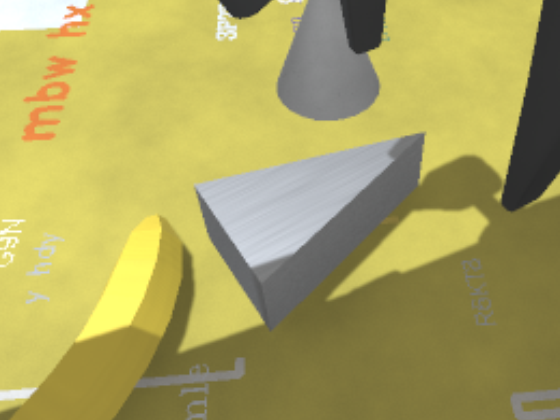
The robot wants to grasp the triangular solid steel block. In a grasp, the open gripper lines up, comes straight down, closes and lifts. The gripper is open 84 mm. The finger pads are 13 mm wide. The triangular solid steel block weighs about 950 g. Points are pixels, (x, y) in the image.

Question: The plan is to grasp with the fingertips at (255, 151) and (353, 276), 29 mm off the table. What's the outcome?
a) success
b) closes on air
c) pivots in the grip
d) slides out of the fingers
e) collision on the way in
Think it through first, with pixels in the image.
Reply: Way in: clear.
The fingers overlap it by 10 mm from their tips.
Width at the pads: 42 mm
Once gripped, the pads press on it about 15° from head-on.
Weight: about 950 g
Center of mass: (301, 222), 0 mm horizontally from the middle of where it's gripped
The pads can hold that.
Answer: a
